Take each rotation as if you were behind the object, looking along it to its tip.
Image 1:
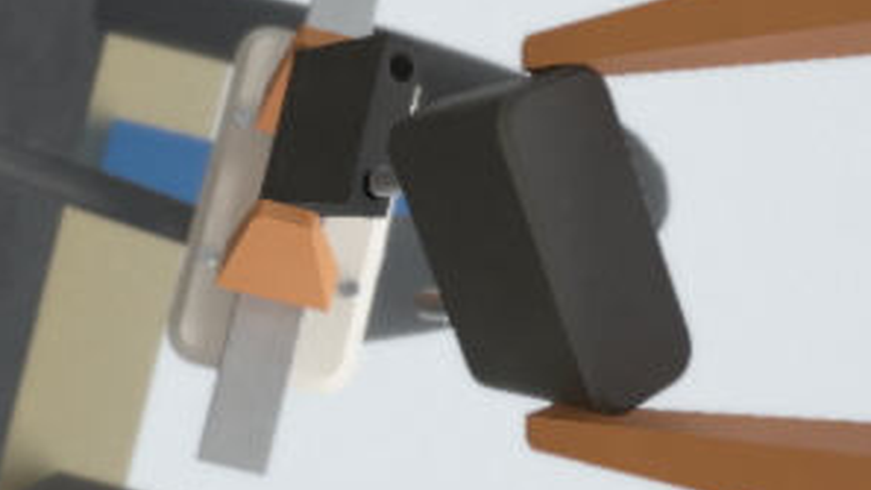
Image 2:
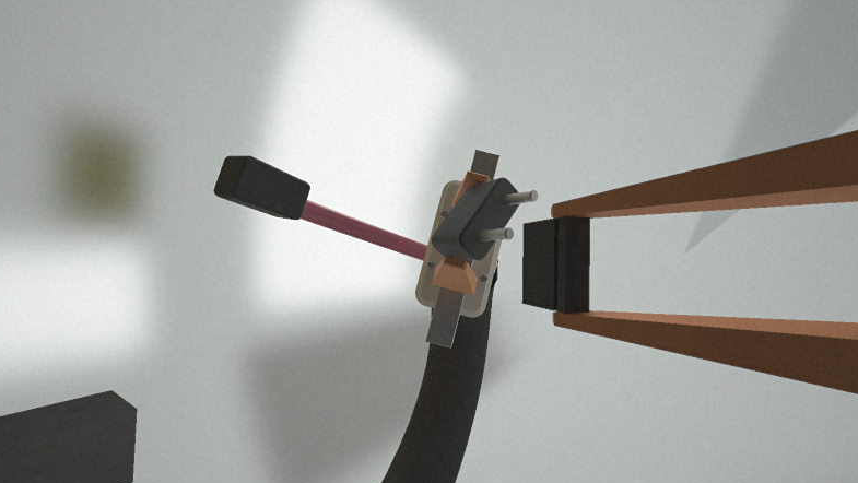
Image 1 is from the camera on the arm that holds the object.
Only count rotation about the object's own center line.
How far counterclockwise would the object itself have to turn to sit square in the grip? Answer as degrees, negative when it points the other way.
-22

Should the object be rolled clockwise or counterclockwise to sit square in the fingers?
Clockwise
